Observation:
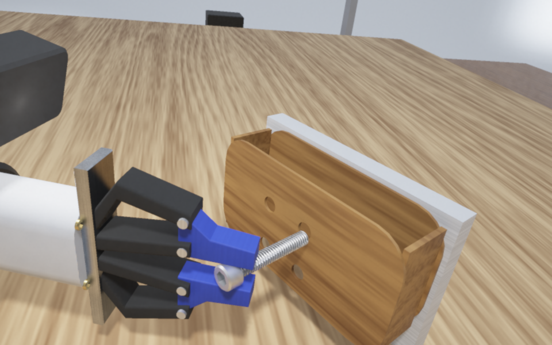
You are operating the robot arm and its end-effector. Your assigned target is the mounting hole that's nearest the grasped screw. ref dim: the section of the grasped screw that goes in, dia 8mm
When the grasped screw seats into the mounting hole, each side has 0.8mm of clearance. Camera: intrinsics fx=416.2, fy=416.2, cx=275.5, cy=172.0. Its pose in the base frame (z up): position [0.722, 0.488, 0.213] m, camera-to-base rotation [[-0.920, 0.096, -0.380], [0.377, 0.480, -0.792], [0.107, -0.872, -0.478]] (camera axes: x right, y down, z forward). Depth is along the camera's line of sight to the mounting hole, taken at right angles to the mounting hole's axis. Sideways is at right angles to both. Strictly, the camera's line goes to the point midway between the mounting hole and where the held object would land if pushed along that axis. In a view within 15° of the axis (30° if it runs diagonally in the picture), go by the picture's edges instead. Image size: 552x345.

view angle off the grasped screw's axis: 50 degrees
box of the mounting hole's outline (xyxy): [298, 222, 310, 239]
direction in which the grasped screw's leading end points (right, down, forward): [0.73, -0.25, 0.64]
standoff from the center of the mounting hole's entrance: 0.0018 m
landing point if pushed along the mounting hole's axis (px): (306, 236)

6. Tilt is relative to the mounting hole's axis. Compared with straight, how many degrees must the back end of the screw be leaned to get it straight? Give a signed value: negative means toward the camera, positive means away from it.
+2°

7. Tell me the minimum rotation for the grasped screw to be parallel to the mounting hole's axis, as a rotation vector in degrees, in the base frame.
[0, 1, -3]
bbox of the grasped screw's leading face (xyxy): [298, 230, 309, 244]
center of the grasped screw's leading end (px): (303, 237)
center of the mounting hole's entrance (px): (304, 230)
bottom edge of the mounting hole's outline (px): (308, 239)

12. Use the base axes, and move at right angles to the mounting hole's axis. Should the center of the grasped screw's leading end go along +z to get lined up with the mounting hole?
yes
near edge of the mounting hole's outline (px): (309, 228)

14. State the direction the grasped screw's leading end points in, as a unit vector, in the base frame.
[-0.94, -0.35, -0.01]

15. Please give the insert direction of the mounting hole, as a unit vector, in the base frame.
[-0.95, -0.31, 0.00]
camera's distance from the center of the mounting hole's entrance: 22.0 cm
